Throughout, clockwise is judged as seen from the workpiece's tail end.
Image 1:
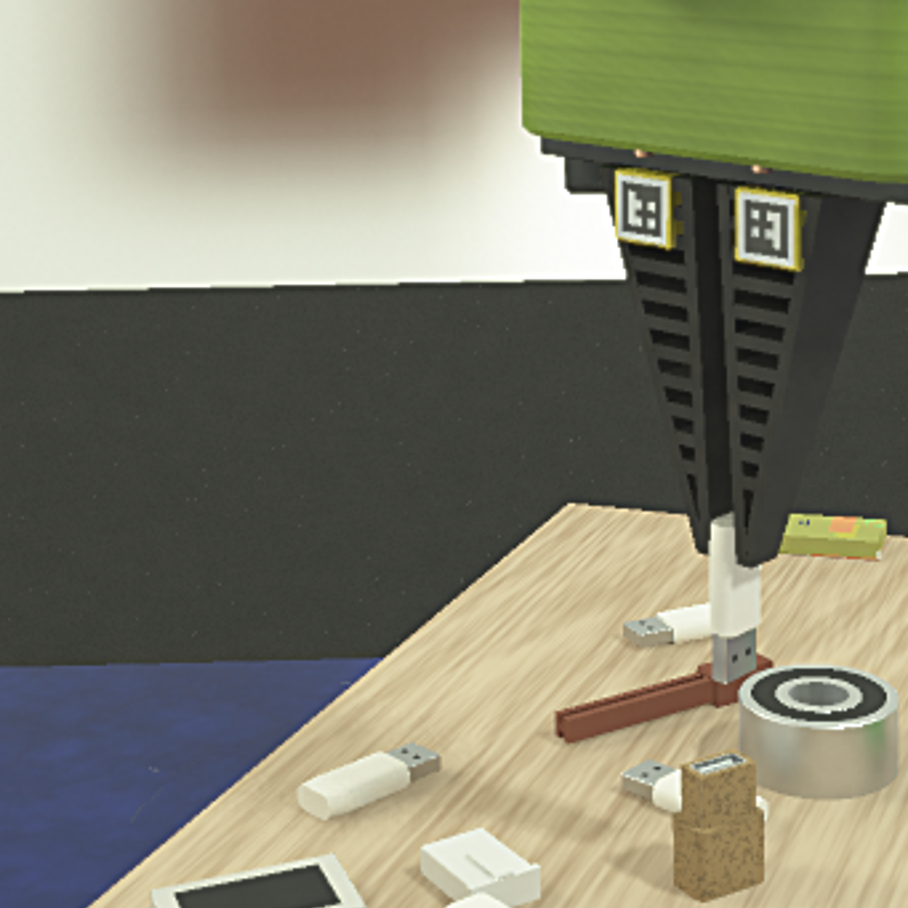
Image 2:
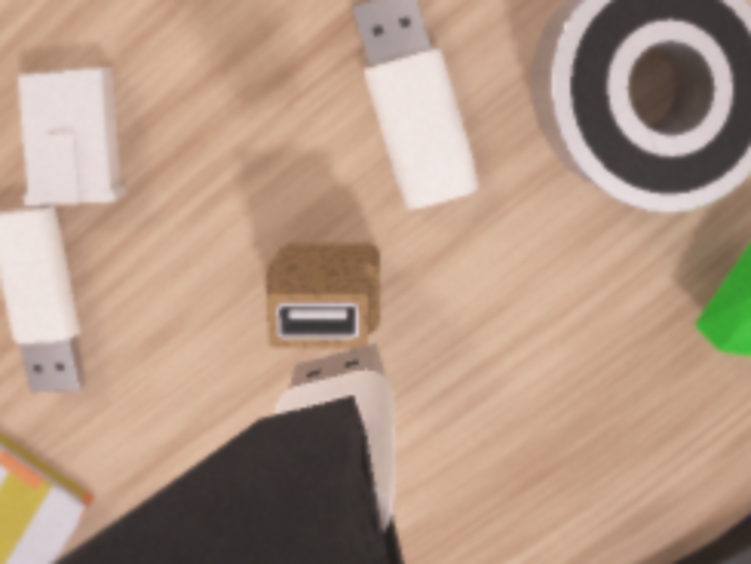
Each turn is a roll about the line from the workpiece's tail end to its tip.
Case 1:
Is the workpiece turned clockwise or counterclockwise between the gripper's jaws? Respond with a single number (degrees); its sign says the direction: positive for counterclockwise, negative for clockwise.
0
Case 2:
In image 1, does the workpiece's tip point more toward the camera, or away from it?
away
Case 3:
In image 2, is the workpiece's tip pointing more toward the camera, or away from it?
away
